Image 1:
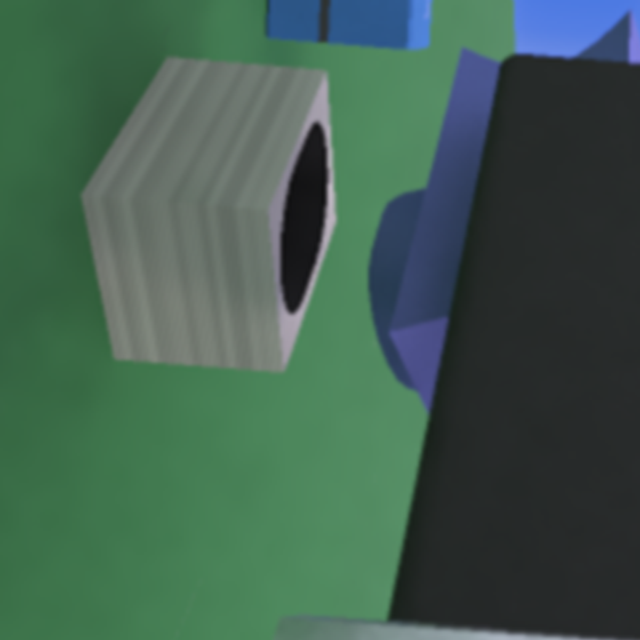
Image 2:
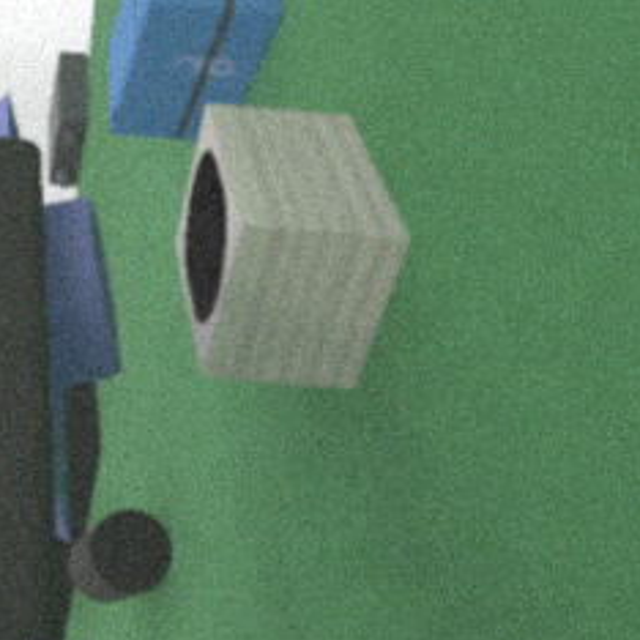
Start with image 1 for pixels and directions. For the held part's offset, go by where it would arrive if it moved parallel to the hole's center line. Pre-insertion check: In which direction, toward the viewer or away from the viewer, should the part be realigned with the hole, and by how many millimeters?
Away from the viewer, 11 mm
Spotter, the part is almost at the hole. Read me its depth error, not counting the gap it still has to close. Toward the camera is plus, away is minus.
+11 mm
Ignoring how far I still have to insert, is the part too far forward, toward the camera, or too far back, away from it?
It's too far forward.
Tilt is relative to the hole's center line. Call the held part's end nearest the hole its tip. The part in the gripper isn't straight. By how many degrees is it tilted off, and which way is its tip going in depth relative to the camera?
12°, tip away from the camera
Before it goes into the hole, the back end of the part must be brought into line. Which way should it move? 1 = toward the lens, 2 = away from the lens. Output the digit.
2
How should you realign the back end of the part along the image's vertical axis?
Tilt it down
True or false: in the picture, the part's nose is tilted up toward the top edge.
False
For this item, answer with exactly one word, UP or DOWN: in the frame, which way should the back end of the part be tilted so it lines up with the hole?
DOWN
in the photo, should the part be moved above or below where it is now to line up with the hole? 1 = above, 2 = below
1
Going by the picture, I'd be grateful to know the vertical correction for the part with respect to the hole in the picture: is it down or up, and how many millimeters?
Up, 9 mm
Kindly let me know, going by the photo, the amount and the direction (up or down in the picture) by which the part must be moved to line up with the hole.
Up, 9 mm
